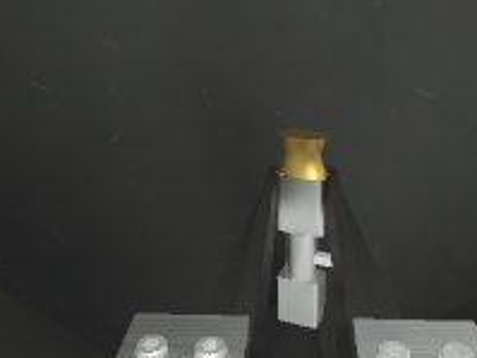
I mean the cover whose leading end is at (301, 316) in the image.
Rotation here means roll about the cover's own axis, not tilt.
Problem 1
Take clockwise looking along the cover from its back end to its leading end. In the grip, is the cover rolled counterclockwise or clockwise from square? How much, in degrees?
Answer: Clockwise, 18.4°
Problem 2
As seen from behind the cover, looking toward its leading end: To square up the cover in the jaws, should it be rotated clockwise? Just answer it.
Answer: No
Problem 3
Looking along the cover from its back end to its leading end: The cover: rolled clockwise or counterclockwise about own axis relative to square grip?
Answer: Clockwise
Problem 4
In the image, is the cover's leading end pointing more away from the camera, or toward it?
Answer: Away
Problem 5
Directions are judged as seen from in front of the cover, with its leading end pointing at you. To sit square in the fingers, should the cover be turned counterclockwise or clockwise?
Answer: Clockwise
